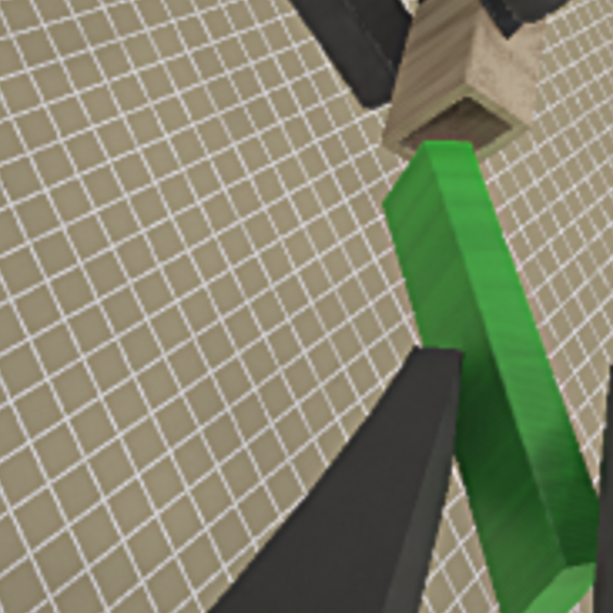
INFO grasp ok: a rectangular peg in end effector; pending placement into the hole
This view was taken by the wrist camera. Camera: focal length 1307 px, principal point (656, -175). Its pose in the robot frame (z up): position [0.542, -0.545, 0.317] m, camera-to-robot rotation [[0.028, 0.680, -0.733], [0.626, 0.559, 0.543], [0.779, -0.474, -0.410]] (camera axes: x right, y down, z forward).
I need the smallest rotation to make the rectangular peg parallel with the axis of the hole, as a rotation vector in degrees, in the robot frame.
[2, 15, -21]

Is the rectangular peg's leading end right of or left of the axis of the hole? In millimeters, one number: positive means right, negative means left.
-2.8

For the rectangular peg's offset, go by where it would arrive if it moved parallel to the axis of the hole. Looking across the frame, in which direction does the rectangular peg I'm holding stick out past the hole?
To the left.

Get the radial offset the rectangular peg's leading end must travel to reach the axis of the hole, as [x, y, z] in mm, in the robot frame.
[-0.2, -0.4, 5.1]

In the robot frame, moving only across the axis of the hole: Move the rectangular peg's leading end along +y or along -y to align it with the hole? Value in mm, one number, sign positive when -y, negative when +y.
0.4

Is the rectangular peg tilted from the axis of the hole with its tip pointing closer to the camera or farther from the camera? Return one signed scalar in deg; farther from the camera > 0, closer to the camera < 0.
-1

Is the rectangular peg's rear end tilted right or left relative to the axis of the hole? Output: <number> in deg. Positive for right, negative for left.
25

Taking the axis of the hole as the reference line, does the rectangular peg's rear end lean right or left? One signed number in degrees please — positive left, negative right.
-25

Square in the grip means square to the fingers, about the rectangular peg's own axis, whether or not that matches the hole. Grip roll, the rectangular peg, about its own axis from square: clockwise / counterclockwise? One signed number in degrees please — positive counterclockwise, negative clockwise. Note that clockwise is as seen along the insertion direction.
-28

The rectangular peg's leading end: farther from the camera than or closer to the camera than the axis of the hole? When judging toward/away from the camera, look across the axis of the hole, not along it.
Farther

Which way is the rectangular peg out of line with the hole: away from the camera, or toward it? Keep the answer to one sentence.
It is out of line away from the camera.

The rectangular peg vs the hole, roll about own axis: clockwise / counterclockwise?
Counterclockwise

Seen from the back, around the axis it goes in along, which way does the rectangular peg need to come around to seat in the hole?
Clockwise
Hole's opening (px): (454, 135)
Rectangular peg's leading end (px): (426, 173)
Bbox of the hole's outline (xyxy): [397, 95, 513, 173]
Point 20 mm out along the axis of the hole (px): (430, 256)
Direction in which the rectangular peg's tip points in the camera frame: [-0.38, -0.63, 0.67]
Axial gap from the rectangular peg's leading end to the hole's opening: 4.0 mm
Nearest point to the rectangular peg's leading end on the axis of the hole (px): (450, 157)
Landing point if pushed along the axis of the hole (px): (431, 151)
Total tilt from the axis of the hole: 25°
